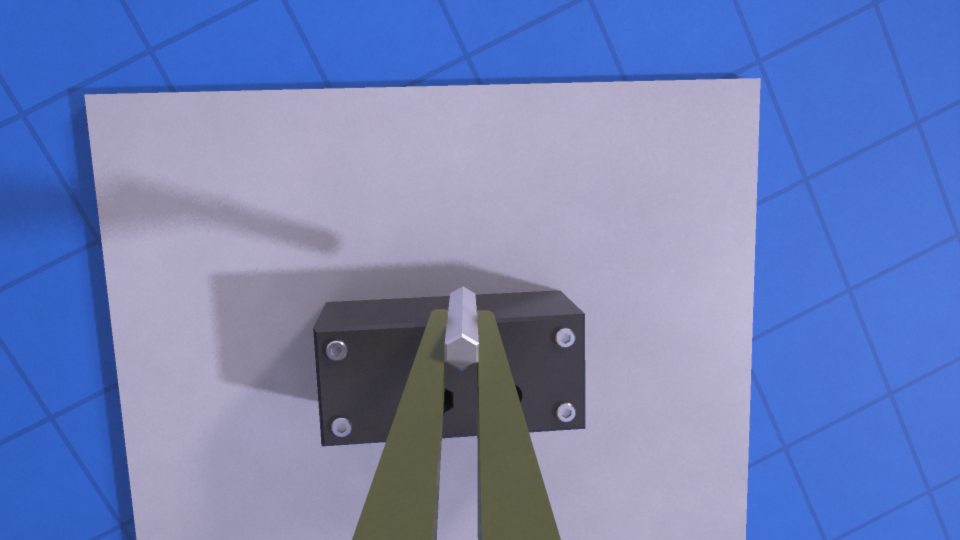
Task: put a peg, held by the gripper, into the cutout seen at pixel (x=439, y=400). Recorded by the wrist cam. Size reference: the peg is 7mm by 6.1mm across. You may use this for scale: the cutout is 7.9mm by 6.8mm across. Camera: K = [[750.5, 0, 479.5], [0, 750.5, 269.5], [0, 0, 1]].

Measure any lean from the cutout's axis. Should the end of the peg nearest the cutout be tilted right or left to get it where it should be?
left

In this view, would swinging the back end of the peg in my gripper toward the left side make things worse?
Yes

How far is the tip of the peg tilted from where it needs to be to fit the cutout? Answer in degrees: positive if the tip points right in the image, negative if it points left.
+4.3°

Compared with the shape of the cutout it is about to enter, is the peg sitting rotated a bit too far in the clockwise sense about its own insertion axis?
Yes

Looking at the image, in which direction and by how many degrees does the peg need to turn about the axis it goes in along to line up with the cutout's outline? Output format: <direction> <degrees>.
counterclockwise 3.3

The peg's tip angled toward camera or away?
away

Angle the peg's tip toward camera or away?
toward

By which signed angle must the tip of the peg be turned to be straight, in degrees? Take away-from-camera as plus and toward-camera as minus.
-2.0°

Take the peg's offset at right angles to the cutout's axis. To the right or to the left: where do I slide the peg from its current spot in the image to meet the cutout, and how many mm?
To the left, 11.0 mm

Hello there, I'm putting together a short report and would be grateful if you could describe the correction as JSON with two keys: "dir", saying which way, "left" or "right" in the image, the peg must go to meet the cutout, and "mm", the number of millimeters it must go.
{"dir": "left", "mm": 11.0}

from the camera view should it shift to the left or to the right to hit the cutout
to the left

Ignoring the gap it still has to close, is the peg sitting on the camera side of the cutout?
Yes
